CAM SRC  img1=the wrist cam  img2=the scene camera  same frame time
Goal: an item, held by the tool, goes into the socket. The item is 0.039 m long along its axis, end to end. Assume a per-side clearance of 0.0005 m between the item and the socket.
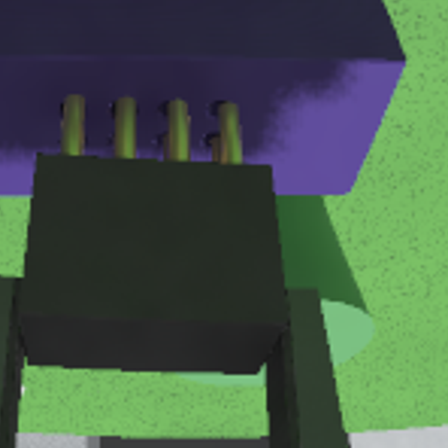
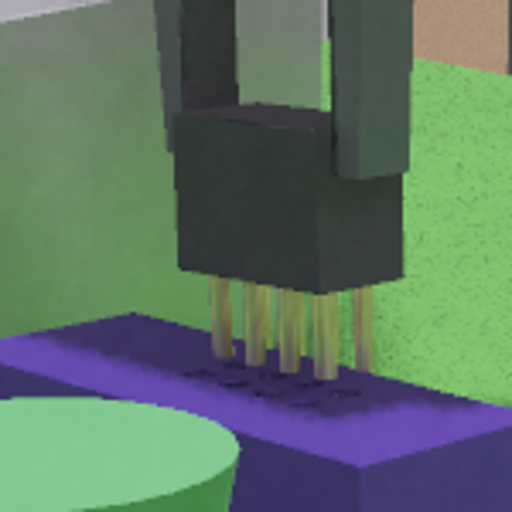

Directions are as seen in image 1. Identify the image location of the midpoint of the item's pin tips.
(150, 121)
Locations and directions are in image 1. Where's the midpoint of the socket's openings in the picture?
(146, 126)
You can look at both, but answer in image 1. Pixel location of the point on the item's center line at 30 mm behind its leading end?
(149, 290)
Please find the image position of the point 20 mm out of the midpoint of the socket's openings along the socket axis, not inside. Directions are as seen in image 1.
(151, 229)
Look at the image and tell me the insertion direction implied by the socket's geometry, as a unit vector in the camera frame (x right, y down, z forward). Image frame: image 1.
[-0.01, -0.77, 0.64]
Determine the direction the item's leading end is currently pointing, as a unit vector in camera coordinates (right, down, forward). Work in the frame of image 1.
[0.04, -0.77, 0.64]
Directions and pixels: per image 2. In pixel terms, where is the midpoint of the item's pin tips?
(293, 362)
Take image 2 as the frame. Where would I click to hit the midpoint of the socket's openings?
(270, 383)
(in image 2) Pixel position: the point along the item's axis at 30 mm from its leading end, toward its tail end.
(286, 171)
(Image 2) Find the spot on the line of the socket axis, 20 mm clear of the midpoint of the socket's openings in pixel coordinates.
(270, 256)
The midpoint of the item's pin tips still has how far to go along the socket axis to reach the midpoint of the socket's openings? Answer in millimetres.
2.6 mm
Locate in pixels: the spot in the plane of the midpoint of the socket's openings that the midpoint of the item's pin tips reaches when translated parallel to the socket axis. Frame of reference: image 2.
(293, 379)
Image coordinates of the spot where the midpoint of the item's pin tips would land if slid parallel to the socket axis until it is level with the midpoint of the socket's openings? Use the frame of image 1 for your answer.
(149, 109)
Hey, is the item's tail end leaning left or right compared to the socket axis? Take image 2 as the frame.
left
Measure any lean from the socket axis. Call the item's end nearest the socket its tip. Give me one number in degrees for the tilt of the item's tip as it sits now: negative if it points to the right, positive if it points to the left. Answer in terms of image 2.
-1.6°
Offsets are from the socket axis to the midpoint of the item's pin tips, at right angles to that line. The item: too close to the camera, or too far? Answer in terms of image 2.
Too far
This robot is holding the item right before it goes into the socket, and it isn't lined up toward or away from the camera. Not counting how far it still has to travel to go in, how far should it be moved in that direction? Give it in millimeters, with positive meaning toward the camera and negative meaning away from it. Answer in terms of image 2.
+2.7 mm
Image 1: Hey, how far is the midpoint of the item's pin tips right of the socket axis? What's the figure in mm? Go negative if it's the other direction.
+0.7
